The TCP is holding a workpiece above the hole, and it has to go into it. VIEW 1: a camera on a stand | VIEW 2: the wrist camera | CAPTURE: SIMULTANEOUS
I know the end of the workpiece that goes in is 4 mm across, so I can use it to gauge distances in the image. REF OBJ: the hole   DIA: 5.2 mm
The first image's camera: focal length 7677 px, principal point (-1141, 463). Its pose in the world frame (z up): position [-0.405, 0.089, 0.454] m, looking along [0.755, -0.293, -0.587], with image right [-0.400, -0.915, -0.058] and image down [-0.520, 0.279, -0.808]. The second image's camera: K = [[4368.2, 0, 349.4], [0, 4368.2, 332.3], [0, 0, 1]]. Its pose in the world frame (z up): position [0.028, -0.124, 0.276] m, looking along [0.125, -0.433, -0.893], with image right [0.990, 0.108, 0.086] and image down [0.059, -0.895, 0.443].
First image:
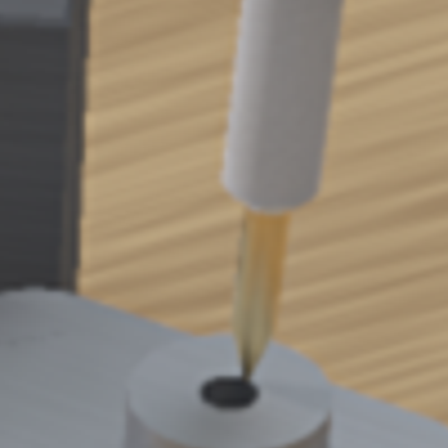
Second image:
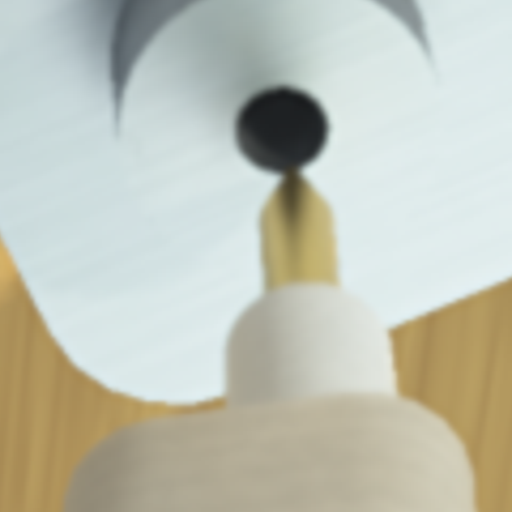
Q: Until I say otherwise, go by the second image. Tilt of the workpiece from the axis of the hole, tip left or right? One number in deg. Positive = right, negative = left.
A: 3
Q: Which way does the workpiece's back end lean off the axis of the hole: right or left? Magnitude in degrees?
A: left, 3°
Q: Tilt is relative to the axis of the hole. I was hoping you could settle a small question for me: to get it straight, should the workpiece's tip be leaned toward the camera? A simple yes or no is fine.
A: No
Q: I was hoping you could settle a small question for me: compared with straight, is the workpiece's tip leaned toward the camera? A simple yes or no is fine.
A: Yes
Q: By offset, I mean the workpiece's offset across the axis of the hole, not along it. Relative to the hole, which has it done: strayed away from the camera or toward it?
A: away
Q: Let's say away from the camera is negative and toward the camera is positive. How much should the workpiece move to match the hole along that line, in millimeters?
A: +2.4 mm
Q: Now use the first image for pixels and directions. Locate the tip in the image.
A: (247, 379)
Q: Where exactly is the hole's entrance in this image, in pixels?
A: (229, 393)
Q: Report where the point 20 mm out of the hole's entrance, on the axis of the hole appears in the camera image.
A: (240, 202)
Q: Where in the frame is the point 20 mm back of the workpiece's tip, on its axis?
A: (270, 190)
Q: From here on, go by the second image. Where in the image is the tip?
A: (292, 170)
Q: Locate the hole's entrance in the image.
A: (281, 130)
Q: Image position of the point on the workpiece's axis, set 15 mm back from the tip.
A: (302, 300)
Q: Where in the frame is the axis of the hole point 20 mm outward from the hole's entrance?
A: (310, 291)
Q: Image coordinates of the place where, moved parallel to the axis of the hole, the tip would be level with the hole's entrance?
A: (292, 169)
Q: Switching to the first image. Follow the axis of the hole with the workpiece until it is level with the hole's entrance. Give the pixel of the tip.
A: (246, 381)
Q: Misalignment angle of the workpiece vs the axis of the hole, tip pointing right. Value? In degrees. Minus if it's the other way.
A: -3
